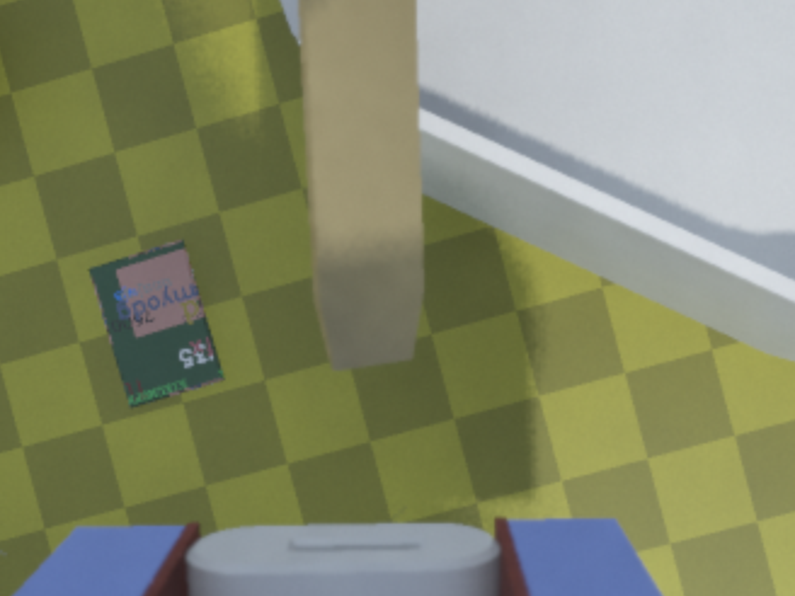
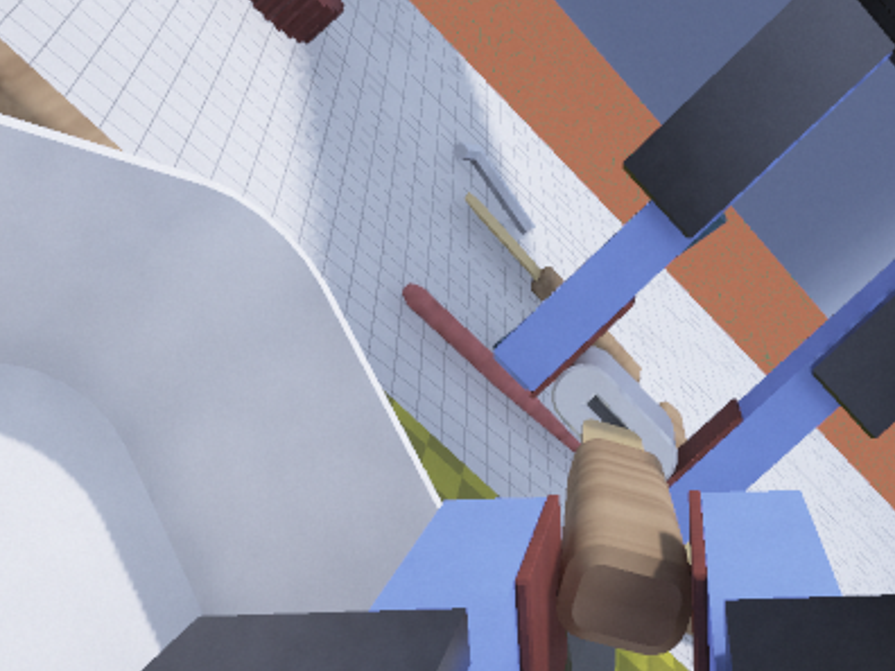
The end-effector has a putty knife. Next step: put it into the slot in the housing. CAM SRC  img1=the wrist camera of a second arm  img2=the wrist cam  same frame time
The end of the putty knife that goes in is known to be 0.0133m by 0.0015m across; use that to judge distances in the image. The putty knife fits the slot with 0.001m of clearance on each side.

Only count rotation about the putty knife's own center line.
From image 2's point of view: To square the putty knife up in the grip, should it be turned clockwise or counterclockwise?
Counterclockwise
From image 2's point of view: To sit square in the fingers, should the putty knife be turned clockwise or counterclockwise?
Counterclockwise
